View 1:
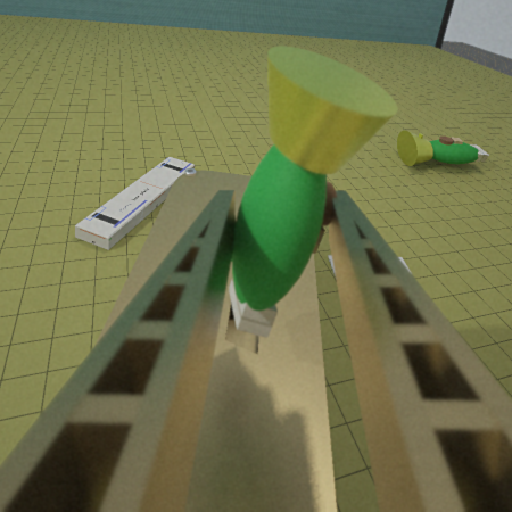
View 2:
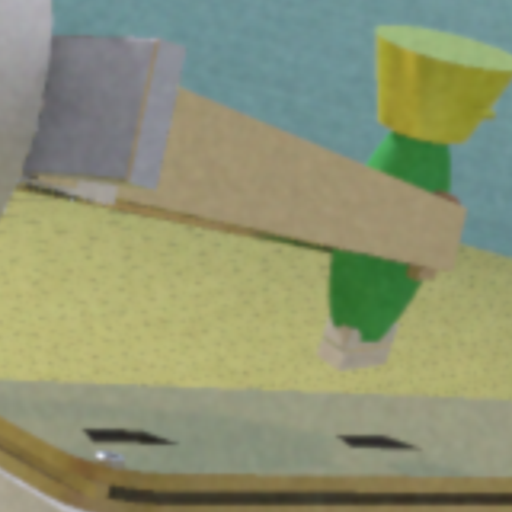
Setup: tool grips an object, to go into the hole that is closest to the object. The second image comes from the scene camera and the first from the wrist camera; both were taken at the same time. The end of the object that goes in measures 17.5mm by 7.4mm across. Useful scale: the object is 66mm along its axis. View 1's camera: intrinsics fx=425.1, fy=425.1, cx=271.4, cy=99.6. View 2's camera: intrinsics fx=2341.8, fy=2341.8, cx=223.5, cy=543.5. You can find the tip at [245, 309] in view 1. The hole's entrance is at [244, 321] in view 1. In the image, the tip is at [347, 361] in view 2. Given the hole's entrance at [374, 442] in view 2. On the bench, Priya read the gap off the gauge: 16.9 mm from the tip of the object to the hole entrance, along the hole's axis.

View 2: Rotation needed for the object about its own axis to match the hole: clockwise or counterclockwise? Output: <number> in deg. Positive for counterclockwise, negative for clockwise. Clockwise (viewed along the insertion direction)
-17
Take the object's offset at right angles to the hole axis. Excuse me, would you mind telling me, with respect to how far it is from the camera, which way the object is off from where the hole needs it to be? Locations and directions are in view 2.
Too near the camera
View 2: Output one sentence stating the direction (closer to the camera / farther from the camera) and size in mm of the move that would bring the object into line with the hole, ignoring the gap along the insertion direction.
Move it 7.6 mm farther from the camera.
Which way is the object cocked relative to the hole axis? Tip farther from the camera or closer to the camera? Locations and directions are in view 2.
Farther
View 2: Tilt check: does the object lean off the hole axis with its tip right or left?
Left
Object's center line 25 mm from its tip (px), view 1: [273, 232]
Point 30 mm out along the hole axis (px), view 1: [256, 239]
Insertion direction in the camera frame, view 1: [-0.14, 0.93, 0.33]
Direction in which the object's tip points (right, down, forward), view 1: [-0.28, 0.90, 0.33]
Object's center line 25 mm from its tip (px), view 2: [385, 246]
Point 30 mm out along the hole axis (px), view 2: [405, 301]
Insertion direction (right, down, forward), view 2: [-0.20, 0.94, 0.26]
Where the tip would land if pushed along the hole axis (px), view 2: [330, 440]
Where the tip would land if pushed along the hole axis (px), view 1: [238, 356]
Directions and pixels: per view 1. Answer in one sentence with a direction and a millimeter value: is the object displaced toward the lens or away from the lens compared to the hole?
It is displaced 11.7 mm toward the lens.
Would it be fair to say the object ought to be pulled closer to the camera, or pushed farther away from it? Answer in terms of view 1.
pushed
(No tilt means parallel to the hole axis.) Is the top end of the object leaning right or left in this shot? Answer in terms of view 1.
Right.
